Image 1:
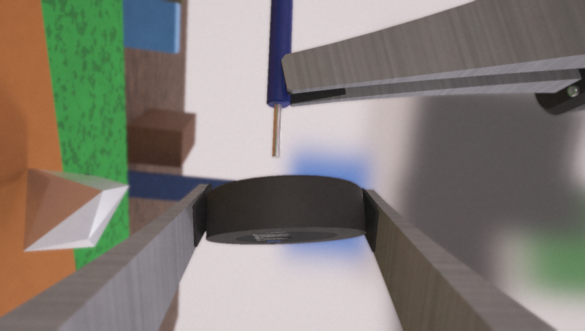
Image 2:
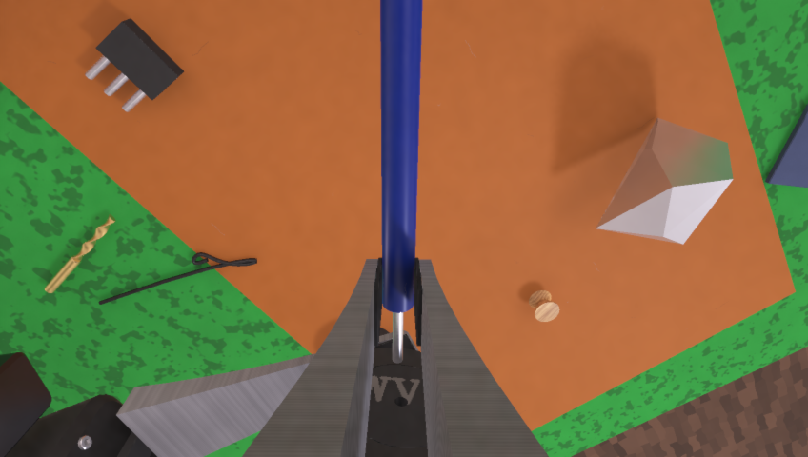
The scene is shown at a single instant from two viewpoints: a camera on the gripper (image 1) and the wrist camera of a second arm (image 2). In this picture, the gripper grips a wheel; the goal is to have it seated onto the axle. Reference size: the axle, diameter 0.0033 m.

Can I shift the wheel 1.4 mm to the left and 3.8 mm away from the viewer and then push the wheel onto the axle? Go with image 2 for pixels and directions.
Not yet. Swing the wheel's back end 6° to the right and 4° away from the viewer, pivoting on its leading end. Then make that move, and slide it straight on.
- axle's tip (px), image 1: (276, 157)
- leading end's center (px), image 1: (285, 194)
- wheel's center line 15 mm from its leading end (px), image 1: (286, 235)
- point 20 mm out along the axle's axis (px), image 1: (274, 210)
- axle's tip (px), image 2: (397, 359)
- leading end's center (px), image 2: (401, 401)
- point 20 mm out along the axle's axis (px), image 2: (397, 406)
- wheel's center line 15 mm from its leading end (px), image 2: (395, 437)
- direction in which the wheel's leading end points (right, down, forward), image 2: [0.12, -0.91, -0.39]
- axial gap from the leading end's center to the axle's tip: 13.9 mm
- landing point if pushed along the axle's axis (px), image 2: (401, 368)
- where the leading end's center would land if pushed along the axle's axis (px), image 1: (286, 158)
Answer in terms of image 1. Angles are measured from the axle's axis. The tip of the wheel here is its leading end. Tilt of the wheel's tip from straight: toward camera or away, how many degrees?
Away, 6°
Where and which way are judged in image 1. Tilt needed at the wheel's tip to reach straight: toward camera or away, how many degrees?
Toward, 6°
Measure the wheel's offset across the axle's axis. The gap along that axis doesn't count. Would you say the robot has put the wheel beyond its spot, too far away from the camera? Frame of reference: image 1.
Yes
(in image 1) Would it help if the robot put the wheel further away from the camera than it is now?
No
